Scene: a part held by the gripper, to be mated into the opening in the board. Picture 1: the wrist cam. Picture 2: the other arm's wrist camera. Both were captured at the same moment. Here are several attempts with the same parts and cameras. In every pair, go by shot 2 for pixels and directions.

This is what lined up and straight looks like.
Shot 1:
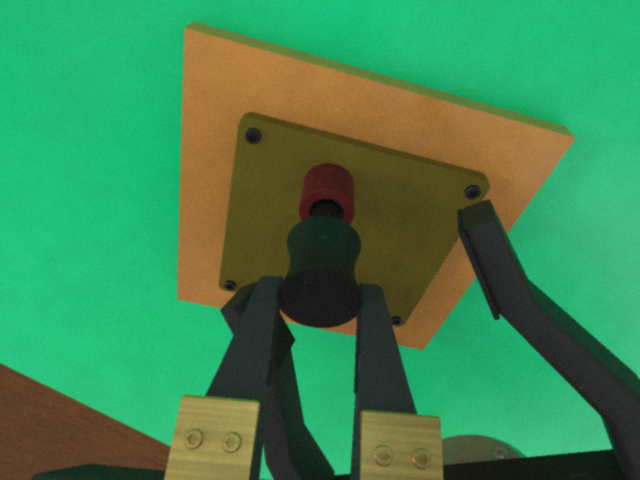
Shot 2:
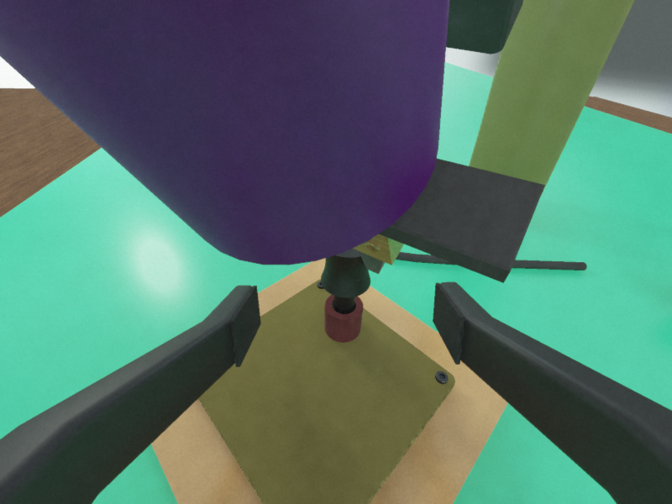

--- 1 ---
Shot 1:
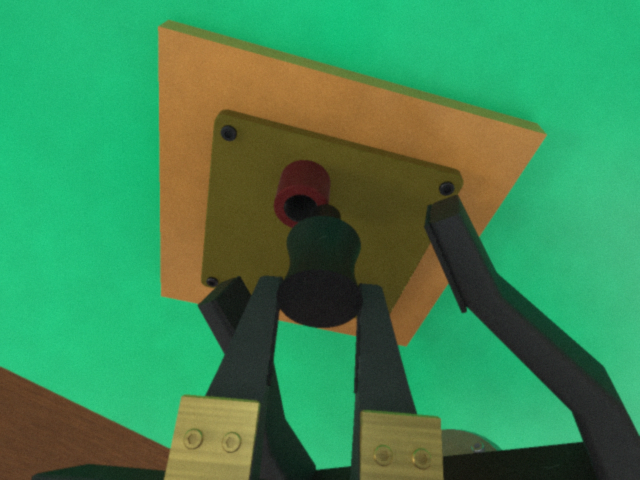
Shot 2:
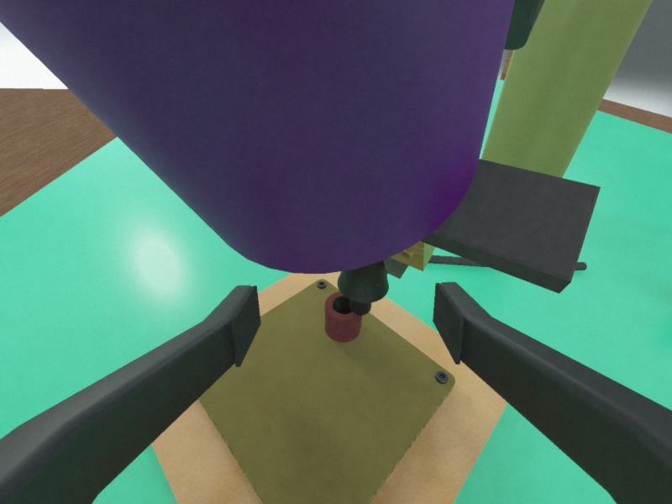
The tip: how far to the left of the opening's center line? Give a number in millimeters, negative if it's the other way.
-8
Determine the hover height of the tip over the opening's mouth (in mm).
3

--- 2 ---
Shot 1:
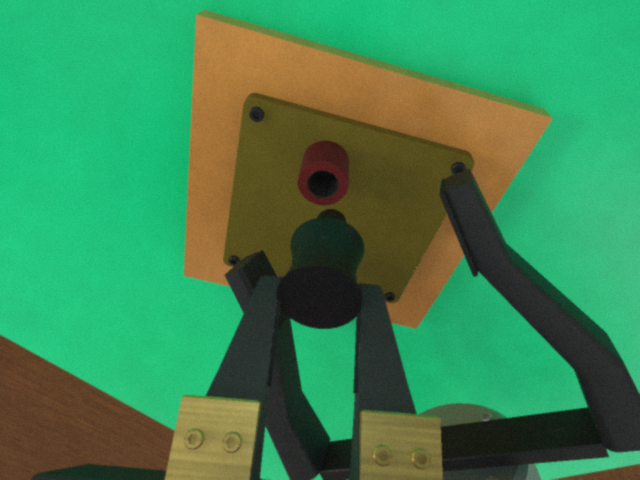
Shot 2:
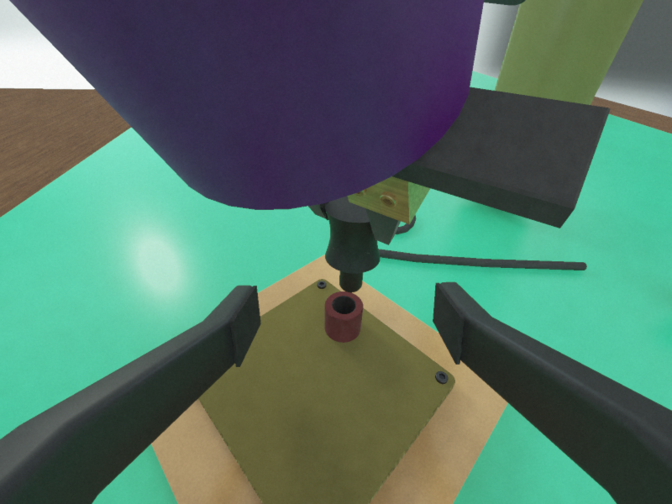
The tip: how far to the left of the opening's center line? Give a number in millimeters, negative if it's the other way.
-2
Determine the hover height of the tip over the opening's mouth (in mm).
17

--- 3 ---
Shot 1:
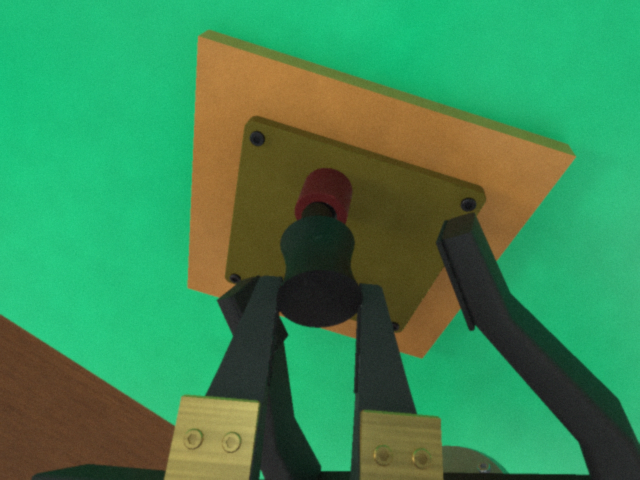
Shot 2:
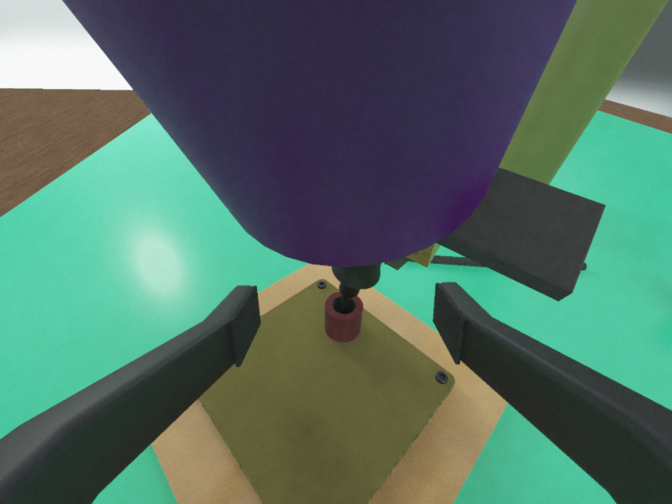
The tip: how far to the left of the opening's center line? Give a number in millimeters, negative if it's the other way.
-2
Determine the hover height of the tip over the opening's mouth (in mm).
5

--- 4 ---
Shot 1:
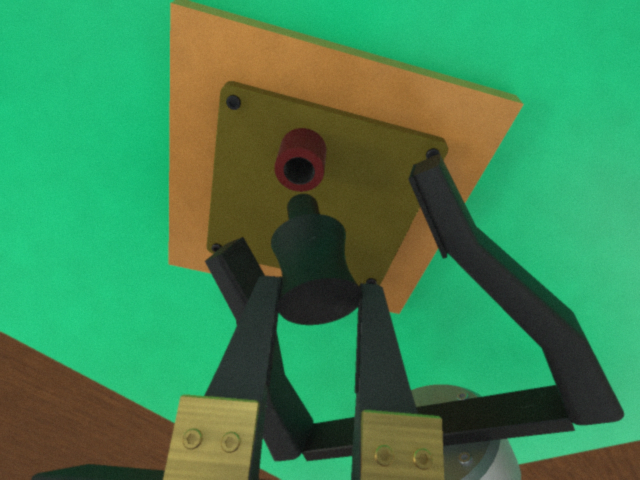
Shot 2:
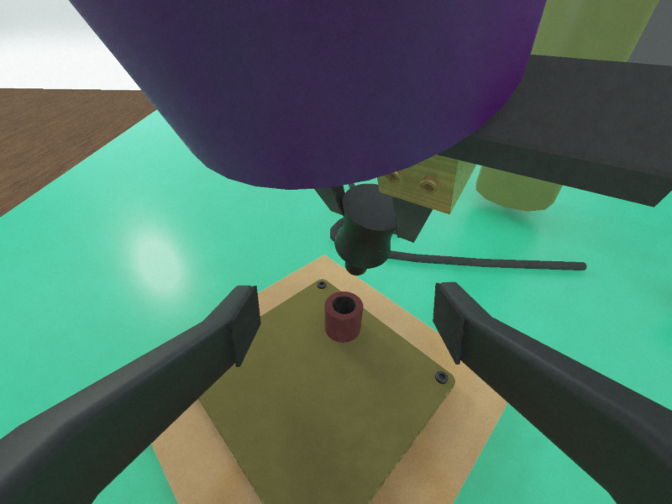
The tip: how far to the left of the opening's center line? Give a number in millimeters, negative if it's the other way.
-4
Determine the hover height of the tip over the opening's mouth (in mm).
24

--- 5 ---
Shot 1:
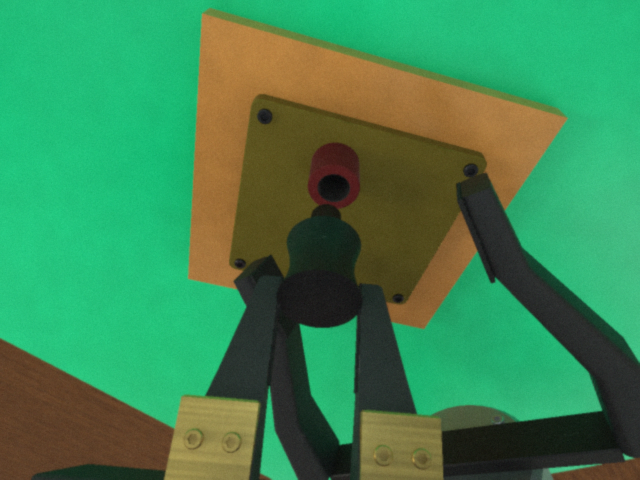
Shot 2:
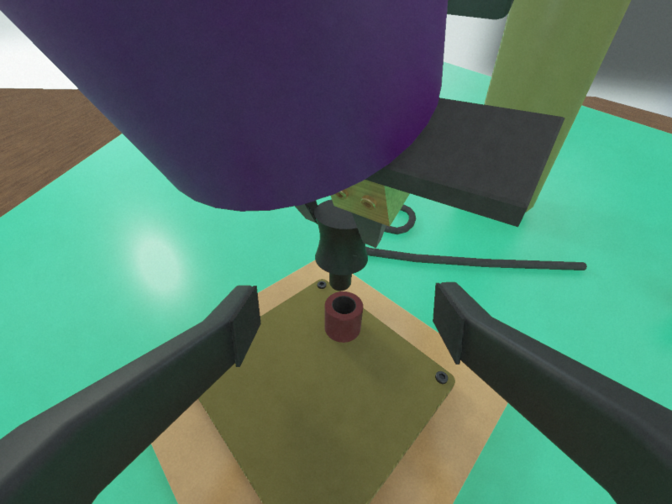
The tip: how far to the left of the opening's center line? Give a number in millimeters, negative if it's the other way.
+2
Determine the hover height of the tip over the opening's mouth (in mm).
14
